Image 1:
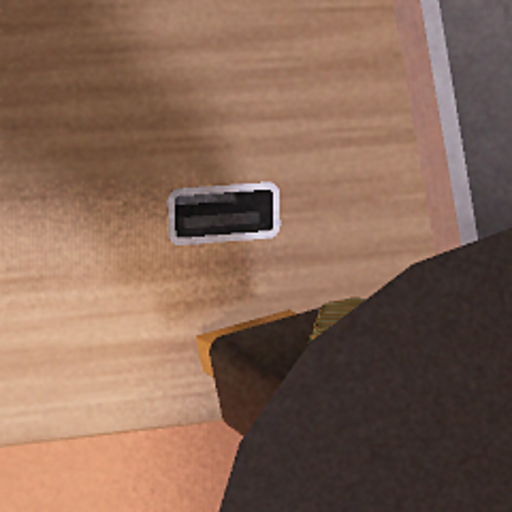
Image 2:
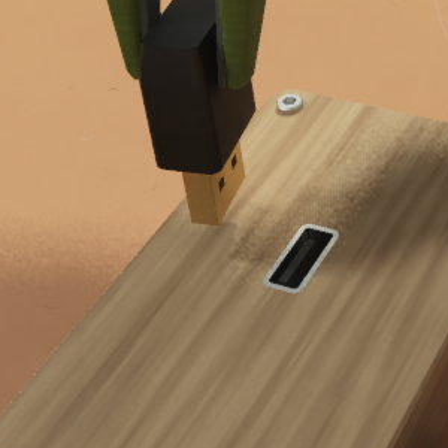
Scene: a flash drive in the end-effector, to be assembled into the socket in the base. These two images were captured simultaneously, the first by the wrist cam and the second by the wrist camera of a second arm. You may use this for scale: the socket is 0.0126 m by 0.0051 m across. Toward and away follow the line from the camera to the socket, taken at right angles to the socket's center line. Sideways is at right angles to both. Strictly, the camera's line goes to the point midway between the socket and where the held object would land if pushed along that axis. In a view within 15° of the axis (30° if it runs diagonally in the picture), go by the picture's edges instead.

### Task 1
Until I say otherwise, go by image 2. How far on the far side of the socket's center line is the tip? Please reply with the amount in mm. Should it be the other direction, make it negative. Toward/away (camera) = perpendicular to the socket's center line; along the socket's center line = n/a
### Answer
9
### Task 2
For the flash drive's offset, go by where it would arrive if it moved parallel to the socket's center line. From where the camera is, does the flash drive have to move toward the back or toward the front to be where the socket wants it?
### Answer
front
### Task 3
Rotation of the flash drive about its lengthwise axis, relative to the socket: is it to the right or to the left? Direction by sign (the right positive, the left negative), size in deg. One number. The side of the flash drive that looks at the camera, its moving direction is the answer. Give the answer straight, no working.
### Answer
10
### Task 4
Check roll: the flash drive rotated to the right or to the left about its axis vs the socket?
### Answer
Right
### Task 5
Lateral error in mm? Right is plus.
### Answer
-11 mm
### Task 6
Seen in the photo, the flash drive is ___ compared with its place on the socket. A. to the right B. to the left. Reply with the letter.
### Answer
B
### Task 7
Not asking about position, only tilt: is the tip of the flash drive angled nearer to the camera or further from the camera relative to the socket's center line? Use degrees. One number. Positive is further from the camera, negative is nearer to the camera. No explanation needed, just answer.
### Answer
-1
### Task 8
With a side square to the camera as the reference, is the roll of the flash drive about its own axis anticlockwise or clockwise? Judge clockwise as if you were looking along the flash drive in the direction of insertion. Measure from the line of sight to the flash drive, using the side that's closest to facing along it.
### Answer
Clockwise
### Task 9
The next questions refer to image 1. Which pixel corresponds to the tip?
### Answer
(246, 340)
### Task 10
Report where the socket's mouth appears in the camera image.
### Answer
(224, 213)
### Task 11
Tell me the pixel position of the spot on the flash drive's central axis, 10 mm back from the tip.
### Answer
(279, 359)
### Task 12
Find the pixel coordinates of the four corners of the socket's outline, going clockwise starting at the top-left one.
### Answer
(174, 196), (272, 189), (273, 230), (175, 238)
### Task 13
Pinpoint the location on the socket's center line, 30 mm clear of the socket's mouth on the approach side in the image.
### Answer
(335, 250)
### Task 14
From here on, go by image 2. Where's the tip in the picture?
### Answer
(219, 199)
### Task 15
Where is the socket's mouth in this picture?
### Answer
(301, 257)
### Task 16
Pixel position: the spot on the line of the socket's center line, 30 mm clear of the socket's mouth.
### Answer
(276, 103)
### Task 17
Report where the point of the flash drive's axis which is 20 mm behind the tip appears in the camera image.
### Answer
(200, 96)
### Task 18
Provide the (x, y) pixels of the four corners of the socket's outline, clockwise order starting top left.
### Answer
(306, 227), (334, 234), (296, 290), (267, 282)
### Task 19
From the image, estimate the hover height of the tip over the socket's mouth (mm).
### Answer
7
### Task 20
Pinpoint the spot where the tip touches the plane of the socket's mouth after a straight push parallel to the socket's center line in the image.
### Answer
(226, 235)
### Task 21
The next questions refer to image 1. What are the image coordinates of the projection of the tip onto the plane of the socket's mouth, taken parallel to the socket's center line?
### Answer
(222, 327)
